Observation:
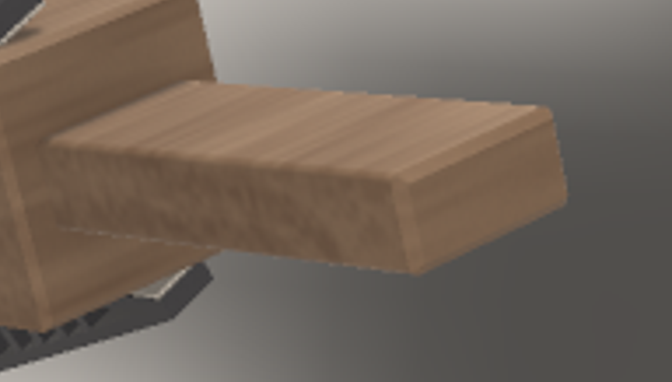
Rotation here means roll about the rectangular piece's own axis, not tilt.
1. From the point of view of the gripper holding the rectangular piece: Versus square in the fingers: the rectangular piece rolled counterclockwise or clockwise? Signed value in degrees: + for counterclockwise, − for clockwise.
20
